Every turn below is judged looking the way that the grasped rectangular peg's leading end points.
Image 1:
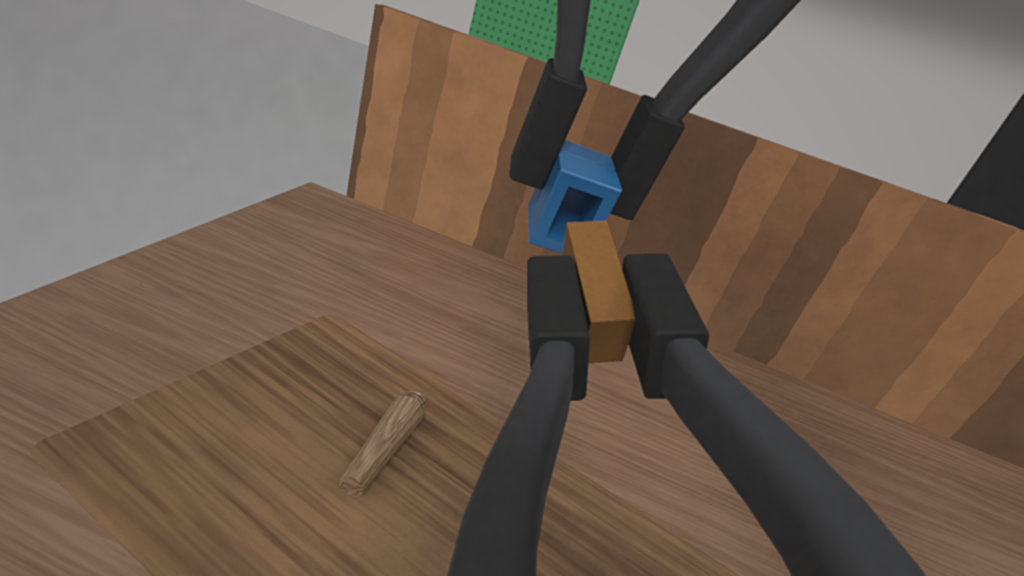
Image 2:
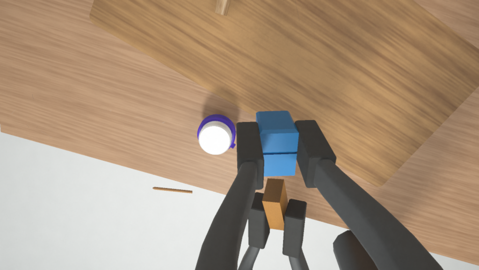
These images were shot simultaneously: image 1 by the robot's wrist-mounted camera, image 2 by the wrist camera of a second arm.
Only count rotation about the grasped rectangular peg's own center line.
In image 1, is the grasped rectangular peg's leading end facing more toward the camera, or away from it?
Away

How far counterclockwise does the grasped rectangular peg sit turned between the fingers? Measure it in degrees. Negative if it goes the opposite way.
-3

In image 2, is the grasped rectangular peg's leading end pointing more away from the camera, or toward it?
Toward
